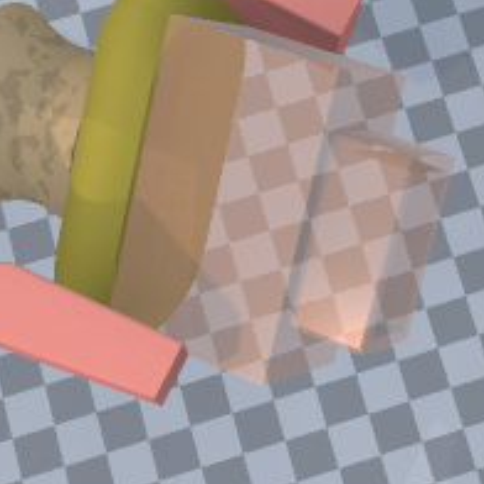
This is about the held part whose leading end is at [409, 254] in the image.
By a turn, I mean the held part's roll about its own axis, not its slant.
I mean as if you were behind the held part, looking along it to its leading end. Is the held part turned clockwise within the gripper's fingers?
yes
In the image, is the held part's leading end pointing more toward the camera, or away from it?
toward
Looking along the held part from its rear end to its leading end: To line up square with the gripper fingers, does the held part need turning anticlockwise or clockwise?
anticlockwise
